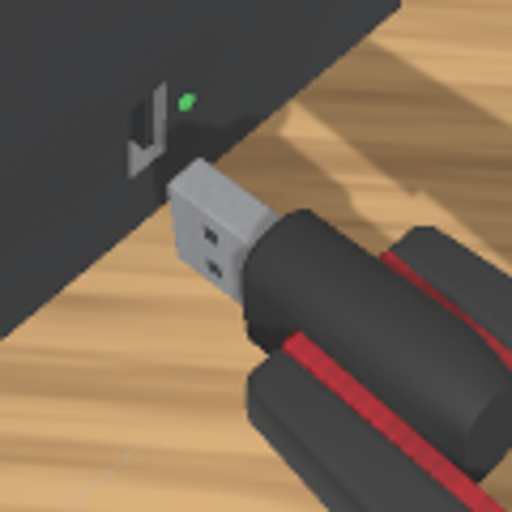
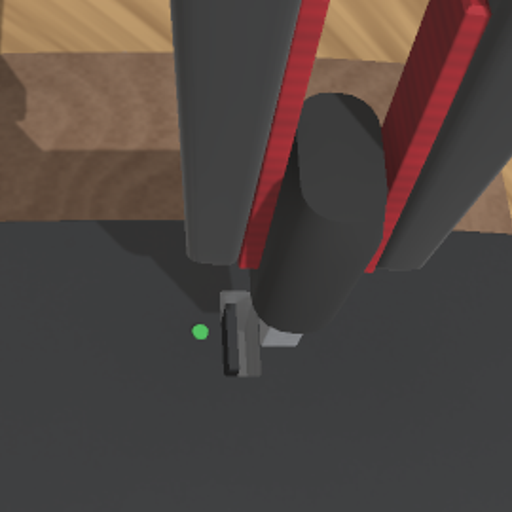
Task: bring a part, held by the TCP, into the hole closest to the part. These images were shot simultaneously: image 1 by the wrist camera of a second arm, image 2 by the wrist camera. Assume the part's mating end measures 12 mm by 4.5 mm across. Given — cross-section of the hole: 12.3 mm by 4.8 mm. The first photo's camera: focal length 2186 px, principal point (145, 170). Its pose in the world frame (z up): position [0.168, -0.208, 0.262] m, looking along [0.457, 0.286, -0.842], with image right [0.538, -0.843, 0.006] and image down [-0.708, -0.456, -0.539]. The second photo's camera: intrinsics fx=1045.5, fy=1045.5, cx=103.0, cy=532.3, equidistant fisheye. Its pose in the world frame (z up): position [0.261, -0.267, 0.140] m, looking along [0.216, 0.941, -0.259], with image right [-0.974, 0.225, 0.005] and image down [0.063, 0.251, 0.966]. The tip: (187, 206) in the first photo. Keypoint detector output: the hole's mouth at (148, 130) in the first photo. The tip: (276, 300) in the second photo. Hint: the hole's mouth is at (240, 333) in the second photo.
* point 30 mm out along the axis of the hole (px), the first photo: (370, 320)
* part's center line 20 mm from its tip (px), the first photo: (339, 320)
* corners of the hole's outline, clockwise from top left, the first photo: (130, 110), (166, 81), (164, 150), (130, 178)
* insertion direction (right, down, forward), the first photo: [-0.70, -0.60, 0.38]
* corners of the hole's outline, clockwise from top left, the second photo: (219, 291), (255, 291), (261, 376), (223, 376)
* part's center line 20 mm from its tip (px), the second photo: (305, 236)
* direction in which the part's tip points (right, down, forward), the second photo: [0.00, 0.12, 0.99]
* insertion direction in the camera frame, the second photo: [0.00, 0.26, 0.97]
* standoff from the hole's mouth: 9 mm
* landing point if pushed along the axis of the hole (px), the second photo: (265, 331)
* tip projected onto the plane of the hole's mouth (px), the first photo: (123, 152)

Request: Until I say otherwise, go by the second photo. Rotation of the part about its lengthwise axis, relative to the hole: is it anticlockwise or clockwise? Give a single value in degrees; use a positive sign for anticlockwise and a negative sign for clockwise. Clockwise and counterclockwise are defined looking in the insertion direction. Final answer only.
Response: -0.3

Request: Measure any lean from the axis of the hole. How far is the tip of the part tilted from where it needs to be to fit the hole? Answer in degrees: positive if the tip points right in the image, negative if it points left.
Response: -2.2°

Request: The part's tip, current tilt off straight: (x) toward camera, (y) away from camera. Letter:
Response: y

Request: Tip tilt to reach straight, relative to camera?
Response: 7.6° toward the camera.

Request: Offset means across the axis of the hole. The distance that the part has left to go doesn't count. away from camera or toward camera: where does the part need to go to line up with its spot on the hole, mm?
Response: toward camera, 1 mm

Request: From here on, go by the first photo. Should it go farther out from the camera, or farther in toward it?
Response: Farther out from the camera, 1 mm.

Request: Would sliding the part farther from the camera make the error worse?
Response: No

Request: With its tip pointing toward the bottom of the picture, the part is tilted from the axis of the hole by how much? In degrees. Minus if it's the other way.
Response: 3.5

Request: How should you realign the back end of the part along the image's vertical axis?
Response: Tilt it down

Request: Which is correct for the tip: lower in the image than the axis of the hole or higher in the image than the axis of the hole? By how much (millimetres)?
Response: 3 mm lower
